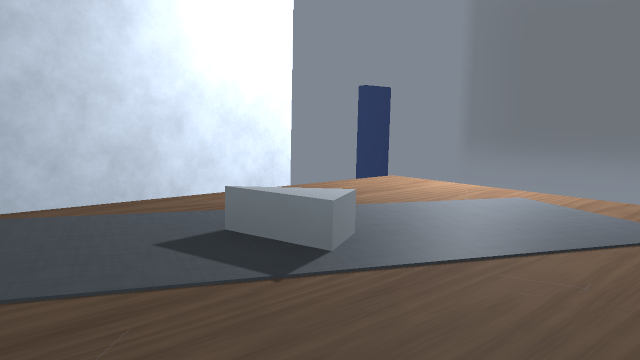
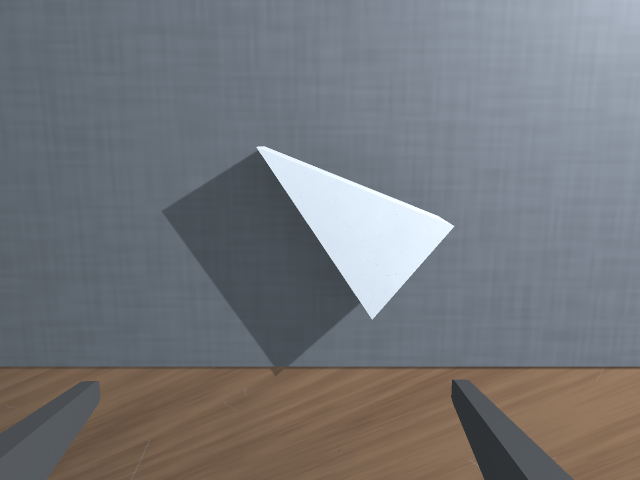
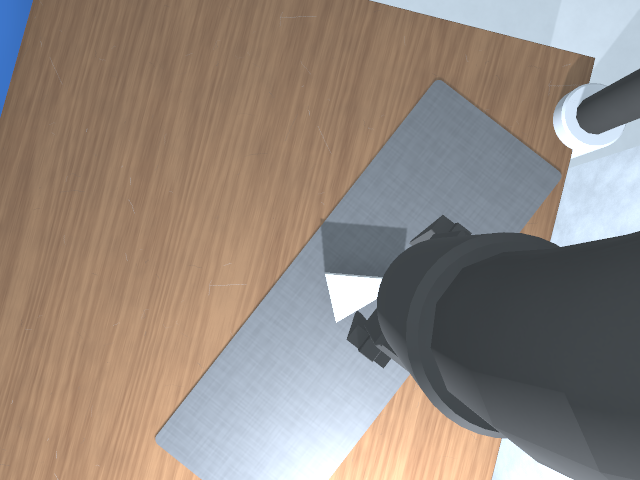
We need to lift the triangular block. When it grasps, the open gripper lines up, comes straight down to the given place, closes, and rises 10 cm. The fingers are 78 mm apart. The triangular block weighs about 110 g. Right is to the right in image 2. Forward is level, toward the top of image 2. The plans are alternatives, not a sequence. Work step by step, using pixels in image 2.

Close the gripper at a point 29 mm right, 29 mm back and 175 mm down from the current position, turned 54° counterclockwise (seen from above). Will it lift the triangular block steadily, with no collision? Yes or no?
Open fingertips: [313, 339] and [393, 234]
Their height above the table: 9 mm
Way in: a finger hits the triangular block at [400, 237].
Answer: No

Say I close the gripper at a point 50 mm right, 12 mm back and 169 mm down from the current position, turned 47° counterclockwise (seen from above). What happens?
Open fingertips: [344, 309] and [441, 210]
Their height above the table: 14 mm
Way in: clear.
The fingers overlap it by 22 mm from their tips.
Width at the pads: 63 mm
Once gripped, the pads press on it about 20° from head-on.
Weight: about 110 g
Center of mass: [359, 226], 28 mm horizontally from the middle of where it's gripped
The pads can hold that.
Answer: It's held firmly, and lifts cleanly.

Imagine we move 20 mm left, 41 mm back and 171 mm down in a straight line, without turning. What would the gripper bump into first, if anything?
Path of the gripper's tip: [275, 389] to [267, 309]
Height above the table: 184 mm to 13 mm
Nothing is in the way.
Answer: Nothing

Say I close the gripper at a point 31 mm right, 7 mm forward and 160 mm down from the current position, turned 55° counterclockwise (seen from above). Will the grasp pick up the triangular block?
Open fingertips: [317, 288] and [401, 169]
Their height above the table: 24 mm
Way in: clear.
The fingers overlap it by 13 mm from their tips.
Width at the pads: 45 mm
Once gripped, the pads press on it about 20° from head-on.
Weight: about 110 g
Center of mass: [359, 226], 1 mm horizontally from the middle of where it's gripped
The pads can hold that.
Answer: Yes

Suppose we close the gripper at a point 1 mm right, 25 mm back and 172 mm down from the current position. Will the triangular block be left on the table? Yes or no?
Open fingertips: [235, 282] and [371, 281]
Their height above the table: 12 mm
Way in: a finger hits the triangular block at [381, 290].
Answer: Yes

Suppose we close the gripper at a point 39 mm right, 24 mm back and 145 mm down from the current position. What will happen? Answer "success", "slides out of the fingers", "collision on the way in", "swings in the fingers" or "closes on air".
Open fingertips: [300, 295] and [450, 294]
Their height above the table: 38 mm
Way in: clear.
Between the pads: nothing. They close 2 mm short of it.
Answer: closes on air

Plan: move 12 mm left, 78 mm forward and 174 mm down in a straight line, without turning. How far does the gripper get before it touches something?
Path of the gripper's tip: [275, 389] to [280, 96]
Height above the table: 184 mm to 10 mm
Nothing is in the way.
Answer: All the way
